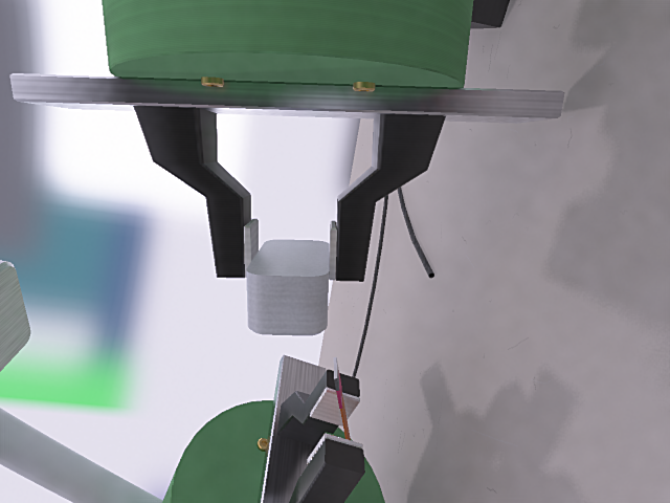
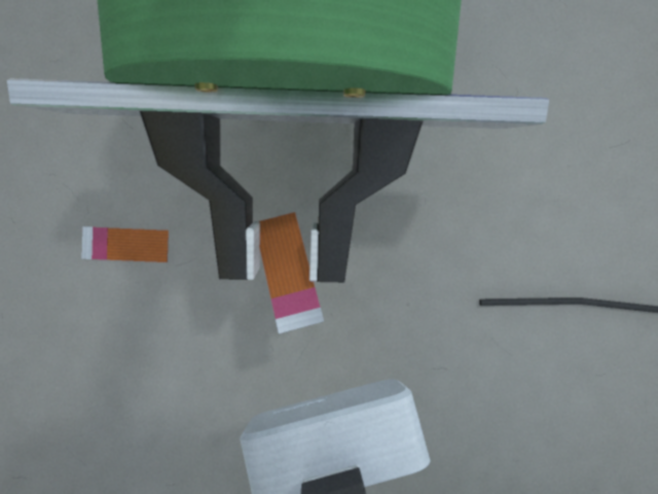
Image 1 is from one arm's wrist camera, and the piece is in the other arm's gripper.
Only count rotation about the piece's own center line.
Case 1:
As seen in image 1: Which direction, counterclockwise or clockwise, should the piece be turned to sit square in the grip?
clockwise
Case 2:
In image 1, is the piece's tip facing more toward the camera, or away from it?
toward
